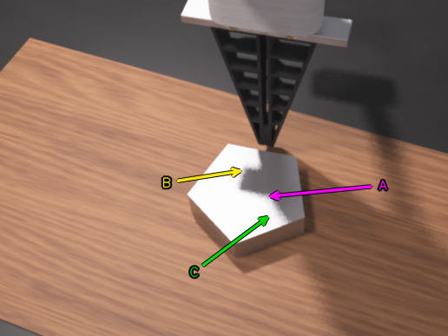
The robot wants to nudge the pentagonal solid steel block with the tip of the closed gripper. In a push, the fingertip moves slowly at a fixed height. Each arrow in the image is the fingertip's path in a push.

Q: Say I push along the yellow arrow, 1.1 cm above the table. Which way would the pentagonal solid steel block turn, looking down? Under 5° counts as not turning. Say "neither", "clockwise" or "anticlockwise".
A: clockwise
